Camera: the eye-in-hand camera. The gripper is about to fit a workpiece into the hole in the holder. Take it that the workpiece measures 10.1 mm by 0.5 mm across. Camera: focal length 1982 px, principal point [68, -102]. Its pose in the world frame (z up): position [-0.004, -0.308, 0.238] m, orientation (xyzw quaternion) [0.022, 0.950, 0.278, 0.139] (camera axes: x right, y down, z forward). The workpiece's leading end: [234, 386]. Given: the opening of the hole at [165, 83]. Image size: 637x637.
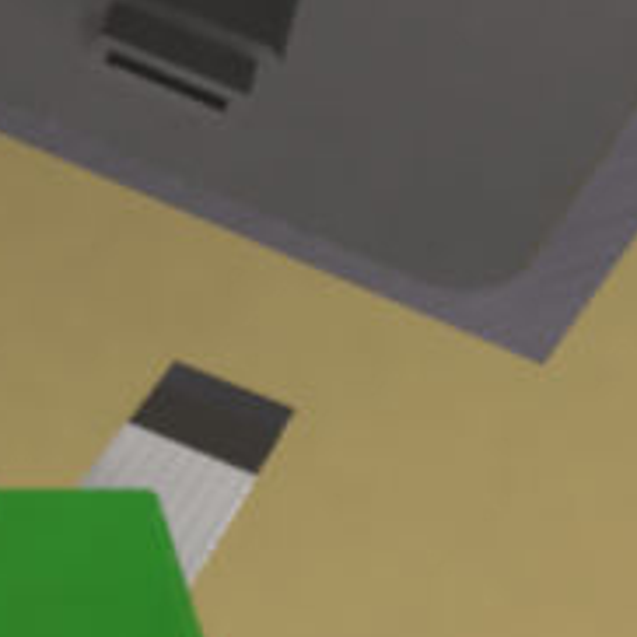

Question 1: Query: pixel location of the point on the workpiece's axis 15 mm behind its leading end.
[165, 486]
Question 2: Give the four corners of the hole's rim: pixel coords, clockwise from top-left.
[110, 51], [227, 101], [220, 114], [104, 64]
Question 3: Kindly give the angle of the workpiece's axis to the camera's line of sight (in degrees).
34°
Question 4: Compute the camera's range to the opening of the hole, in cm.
17.6 cm
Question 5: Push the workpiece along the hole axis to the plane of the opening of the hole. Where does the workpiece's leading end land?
[296, 143]
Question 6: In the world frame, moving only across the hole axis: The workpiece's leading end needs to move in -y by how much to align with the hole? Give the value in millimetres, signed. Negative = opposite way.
5.9
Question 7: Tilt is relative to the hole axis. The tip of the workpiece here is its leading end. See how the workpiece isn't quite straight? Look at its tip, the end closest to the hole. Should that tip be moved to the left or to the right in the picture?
Left
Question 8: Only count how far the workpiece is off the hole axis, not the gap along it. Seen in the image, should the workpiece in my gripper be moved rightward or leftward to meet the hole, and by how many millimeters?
Leftward, 12.5 mm
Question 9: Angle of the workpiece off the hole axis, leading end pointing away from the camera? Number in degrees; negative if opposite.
15
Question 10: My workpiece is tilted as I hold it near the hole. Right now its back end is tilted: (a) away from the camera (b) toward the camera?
b
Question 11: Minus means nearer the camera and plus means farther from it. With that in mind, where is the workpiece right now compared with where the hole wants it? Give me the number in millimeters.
+2.2 mm
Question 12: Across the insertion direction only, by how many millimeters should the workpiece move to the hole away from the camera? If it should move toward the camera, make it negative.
-2.2 mm
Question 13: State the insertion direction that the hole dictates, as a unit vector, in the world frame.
[0.00, 0.00, -1.00]
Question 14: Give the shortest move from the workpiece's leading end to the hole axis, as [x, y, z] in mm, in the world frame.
[11.3, -5.9, 0.0]
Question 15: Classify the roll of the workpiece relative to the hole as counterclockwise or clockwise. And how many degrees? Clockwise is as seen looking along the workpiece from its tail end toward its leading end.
counterclockwise, 12°
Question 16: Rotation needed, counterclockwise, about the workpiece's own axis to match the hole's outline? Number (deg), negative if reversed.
-12
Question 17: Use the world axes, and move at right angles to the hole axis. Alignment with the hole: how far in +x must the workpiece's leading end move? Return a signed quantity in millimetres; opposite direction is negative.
11.3
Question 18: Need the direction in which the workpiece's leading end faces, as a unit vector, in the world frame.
[-0.13, 0.30, -0.94]
